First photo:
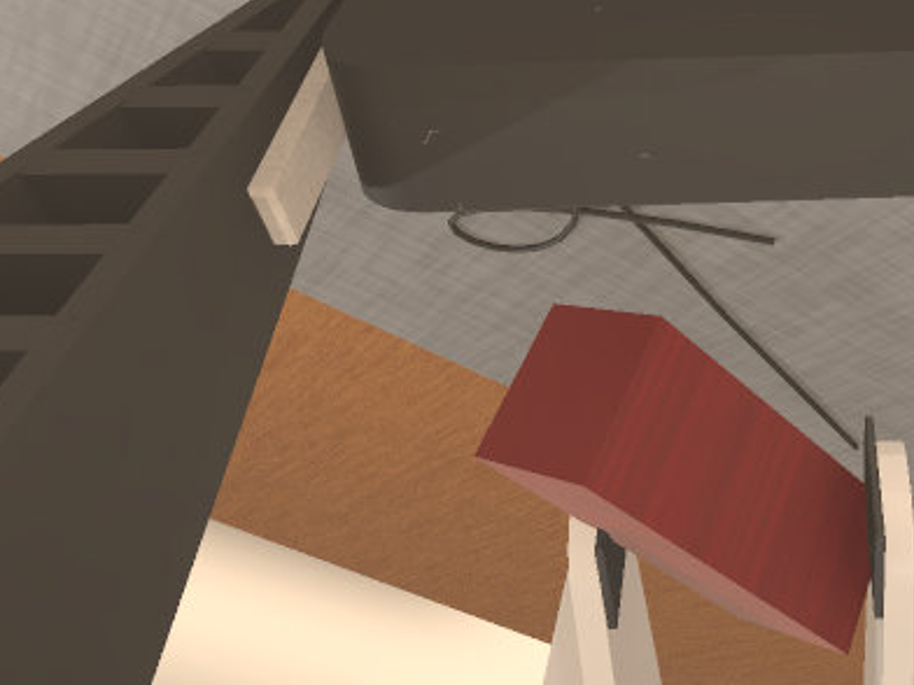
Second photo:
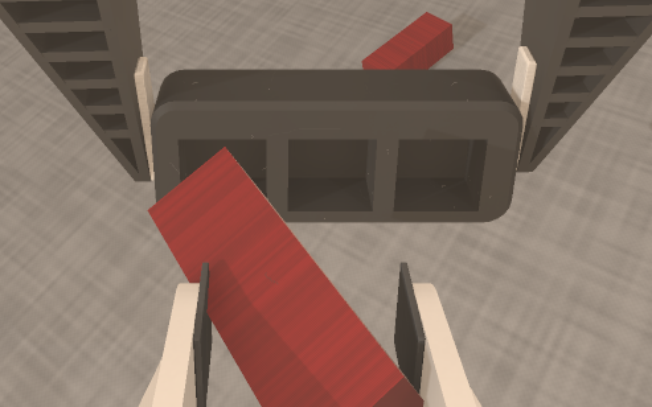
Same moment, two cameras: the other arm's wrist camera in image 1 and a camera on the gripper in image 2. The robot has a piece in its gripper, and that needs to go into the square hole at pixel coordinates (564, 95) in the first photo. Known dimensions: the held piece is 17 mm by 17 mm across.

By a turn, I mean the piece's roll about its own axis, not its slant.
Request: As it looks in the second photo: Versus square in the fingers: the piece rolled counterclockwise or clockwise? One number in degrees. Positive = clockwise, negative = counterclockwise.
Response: -26.0
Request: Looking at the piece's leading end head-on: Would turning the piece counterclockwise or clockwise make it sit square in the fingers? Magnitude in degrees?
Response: counterclockwise, 26.0°
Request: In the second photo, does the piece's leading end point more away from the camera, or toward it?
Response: away
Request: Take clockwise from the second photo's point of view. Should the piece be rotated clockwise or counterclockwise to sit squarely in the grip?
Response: clockwise
